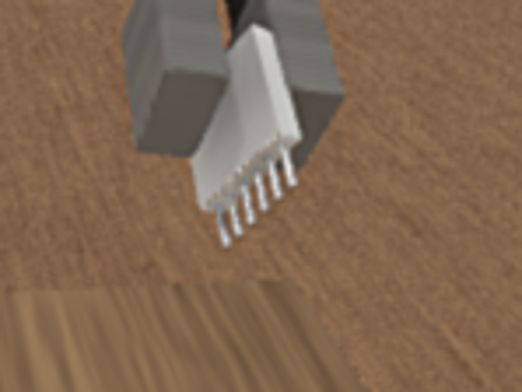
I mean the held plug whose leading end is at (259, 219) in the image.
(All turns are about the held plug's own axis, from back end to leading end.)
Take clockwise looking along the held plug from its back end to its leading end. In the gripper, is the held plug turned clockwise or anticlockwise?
Anticlockwise

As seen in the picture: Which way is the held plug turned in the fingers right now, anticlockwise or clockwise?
Clockwise
